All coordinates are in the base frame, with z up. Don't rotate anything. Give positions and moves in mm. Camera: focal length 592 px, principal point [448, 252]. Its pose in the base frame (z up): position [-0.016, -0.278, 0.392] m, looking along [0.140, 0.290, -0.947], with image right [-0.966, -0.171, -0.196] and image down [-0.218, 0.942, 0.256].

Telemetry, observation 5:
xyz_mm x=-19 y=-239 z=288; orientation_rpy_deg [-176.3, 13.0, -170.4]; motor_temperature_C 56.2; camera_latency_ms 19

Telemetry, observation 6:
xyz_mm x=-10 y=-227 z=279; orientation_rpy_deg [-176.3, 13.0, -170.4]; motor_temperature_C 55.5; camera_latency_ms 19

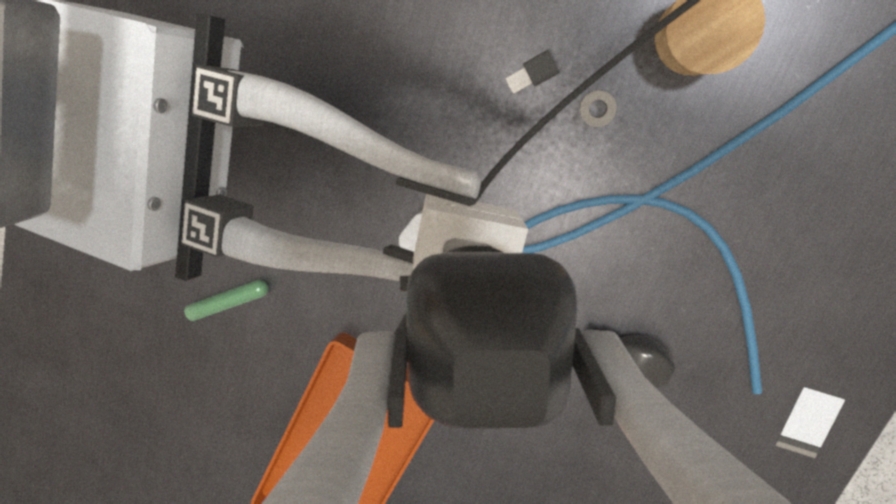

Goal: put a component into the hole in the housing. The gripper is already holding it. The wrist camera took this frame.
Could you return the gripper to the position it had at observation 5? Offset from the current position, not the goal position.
x=-9 y=-12 z=9

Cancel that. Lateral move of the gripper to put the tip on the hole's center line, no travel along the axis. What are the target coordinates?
x=-10 y=-225 z=279
